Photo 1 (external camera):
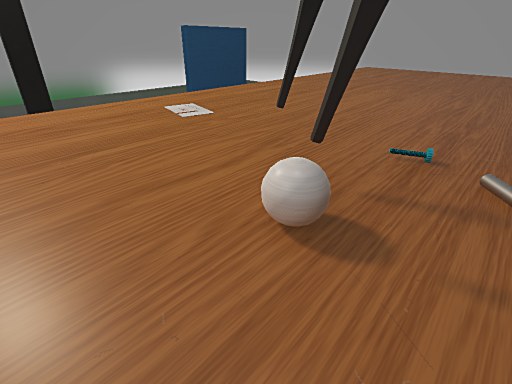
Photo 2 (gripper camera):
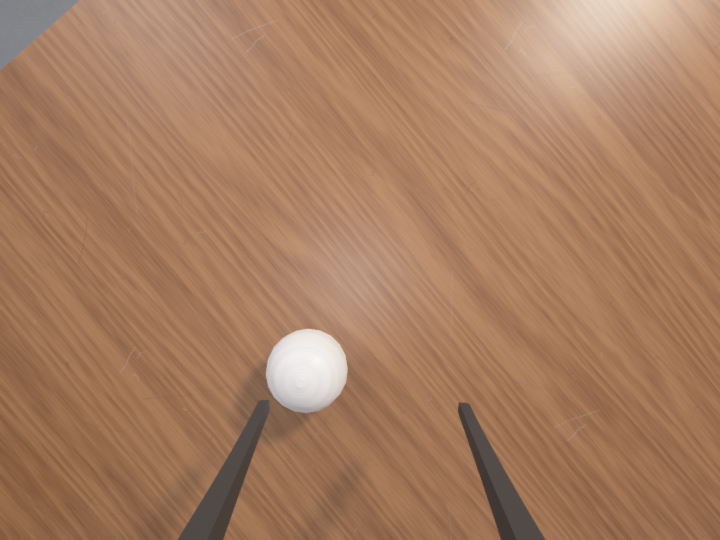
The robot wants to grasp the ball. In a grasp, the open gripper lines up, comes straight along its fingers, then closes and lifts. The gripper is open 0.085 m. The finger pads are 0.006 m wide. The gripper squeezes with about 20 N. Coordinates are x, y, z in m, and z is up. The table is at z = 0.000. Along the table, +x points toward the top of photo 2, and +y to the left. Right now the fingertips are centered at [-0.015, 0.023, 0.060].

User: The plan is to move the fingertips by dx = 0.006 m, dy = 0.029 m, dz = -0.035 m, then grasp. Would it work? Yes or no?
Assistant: Yes

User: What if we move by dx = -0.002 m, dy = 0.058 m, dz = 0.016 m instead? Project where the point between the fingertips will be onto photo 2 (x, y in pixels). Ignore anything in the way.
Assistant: [221, 424]

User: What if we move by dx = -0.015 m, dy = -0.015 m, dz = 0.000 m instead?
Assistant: [396, 439]
